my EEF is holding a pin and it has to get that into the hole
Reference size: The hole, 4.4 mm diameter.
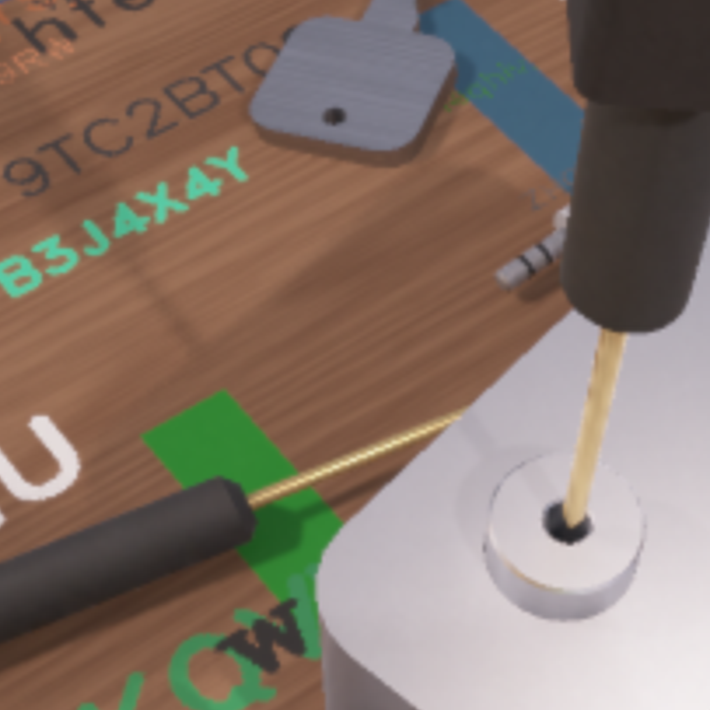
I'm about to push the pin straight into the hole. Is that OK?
Yes. It's lined up and straight, so guide it straight in.

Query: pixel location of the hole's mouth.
[568, 521]

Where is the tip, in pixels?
[570, 527]

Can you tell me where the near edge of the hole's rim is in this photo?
[563, 541]

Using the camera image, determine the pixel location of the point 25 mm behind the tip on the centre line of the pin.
[601, 389]

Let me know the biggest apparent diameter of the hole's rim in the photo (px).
47

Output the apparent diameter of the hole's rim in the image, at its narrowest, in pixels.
41

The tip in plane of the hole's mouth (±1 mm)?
Yes

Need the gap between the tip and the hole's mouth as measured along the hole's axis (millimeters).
0.2

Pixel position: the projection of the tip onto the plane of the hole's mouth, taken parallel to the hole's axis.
[570, 527]
